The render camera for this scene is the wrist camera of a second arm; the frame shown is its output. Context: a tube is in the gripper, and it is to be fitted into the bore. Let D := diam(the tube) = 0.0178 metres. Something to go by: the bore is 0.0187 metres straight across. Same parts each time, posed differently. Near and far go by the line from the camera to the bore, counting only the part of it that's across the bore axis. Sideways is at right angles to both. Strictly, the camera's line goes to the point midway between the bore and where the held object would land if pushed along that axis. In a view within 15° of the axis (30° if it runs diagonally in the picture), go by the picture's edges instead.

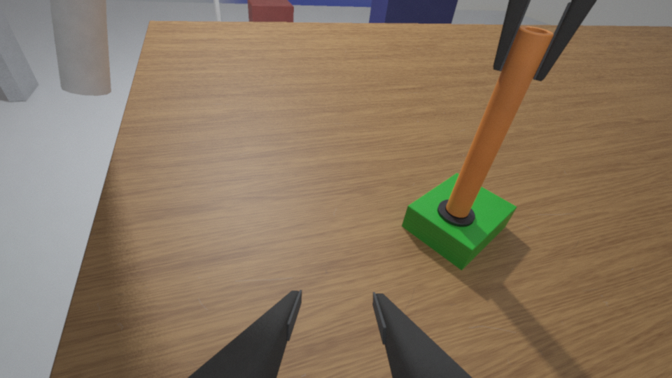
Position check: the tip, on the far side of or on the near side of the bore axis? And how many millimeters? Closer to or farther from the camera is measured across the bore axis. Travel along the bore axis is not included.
0.1 mm to the near side
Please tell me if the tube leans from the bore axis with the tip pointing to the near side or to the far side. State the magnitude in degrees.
0°
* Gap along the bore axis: 1.5 mm

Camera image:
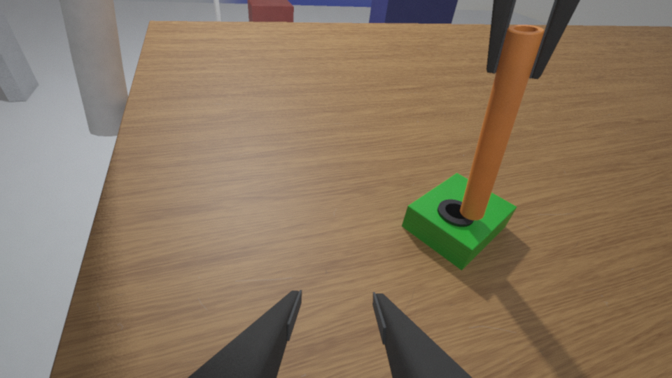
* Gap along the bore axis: 3.9 mm

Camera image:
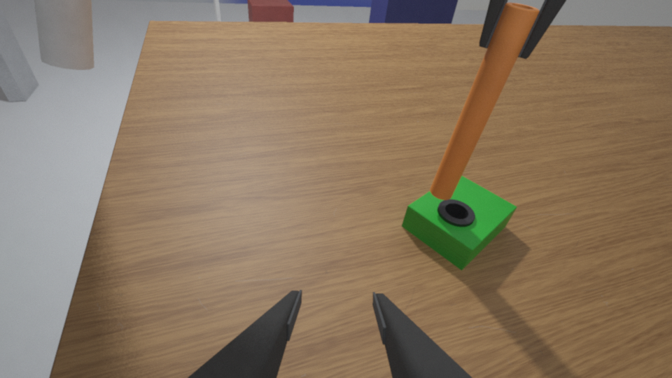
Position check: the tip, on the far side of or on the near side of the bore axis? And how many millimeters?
0.5 mm to the far side
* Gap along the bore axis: 11.2 mm

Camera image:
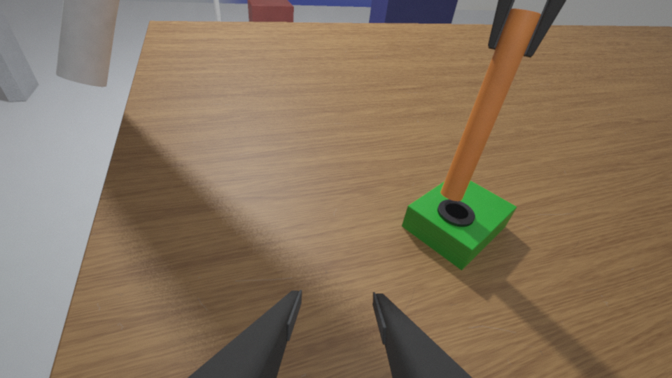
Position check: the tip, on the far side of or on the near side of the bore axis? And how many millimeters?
6.9 mm to the far side
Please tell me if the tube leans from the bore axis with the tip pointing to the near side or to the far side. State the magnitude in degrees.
12° to the near side
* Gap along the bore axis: 7.7 mm

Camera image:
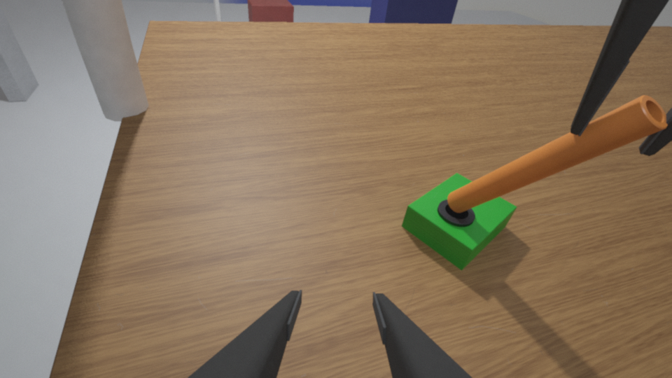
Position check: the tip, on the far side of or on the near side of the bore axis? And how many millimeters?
4.1 mm to the far side
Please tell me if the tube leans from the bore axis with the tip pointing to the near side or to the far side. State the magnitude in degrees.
16° to the far side
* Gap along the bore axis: 5.1 mm

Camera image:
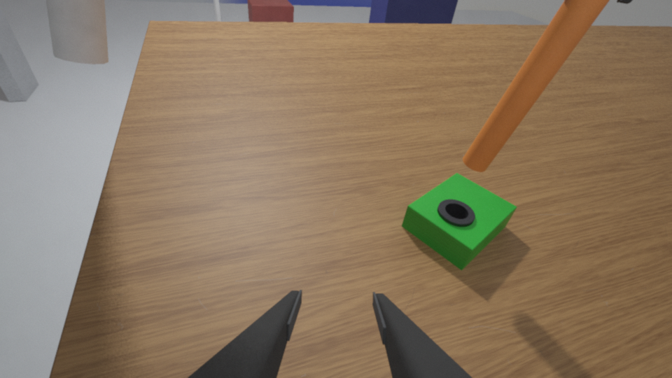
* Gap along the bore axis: 46.2 mm

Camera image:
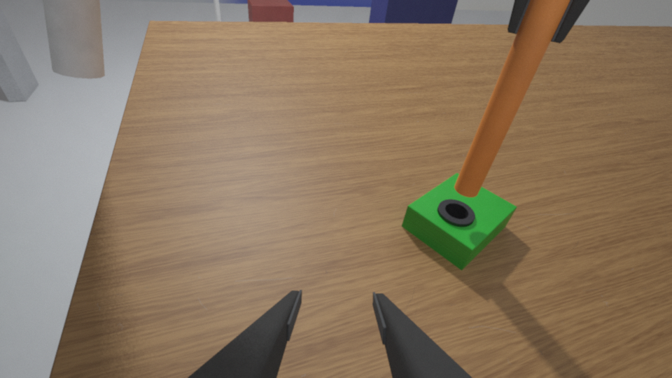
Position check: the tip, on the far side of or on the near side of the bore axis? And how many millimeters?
0.0 mm
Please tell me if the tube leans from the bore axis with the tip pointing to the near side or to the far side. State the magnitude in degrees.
0°
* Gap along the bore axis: 22.4 mm

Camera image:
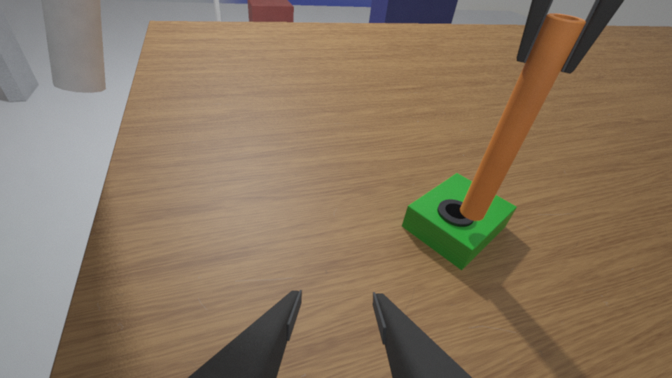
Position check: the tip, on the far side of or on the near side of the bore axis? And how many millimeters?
9.0 mm to the near side
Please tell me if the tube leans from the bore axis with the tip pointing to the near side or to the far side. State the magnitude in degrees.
0°
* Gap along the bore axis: 11.3 mm
